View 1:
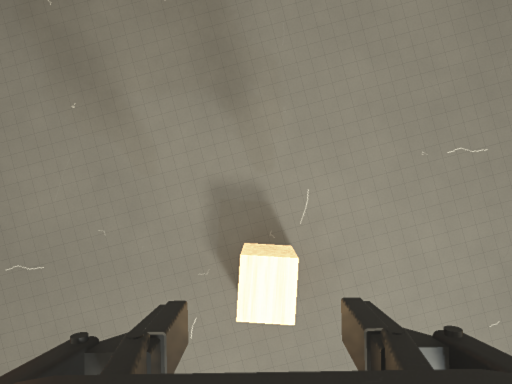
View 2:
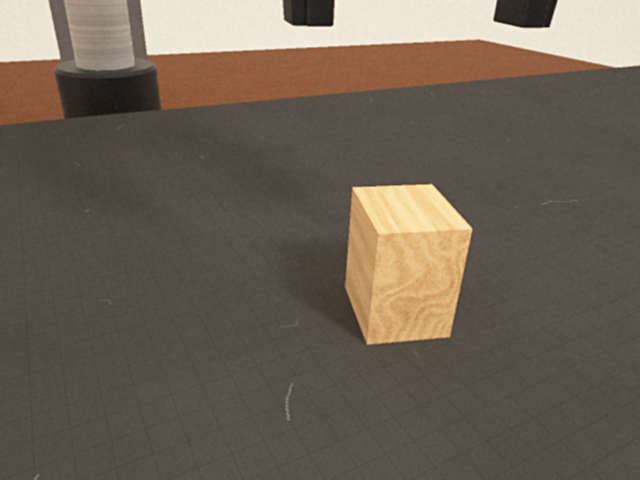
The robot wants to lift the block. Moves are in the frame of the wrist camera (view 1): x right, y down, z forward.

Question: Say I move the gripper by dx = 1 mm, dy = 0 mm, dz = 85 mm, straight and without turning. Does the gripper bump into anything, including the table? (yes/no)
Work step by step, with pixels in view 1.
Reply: Path of the gripper's tip: (264, 321) to (263, 270)
Height above the table: 100 mm to 15 mm
Nothing is in the way.
Answer: no

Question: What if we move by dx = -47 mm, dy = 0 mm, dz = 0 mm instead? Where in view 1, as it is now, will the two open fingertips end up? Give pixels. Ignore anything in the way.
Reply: (60, 322) and (212, 319)

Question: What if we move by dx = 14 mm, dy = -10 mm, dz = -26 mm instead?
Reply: (217, 321) and (407, 317)

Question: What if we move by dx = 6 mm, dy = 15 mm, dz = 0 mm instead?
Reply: (203, 362) and (356, 360)
